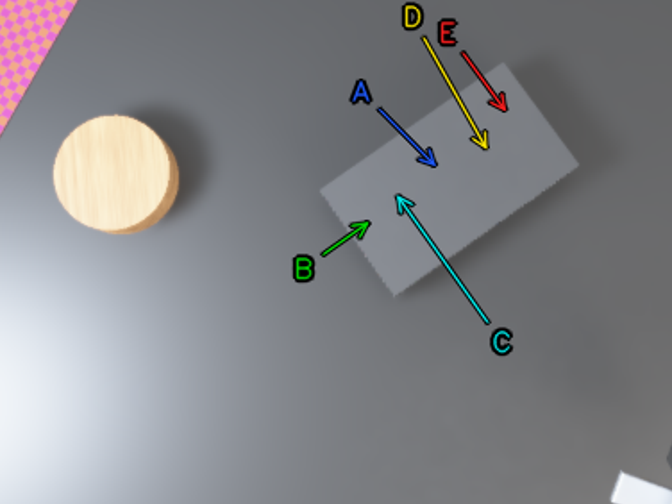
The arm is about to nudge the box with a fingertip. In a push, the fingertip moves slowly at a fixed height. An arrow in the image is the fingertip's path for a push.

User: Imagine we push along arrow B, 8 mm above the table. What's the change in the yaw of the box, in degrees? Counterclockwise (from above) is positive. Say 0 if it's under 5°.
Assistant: 0
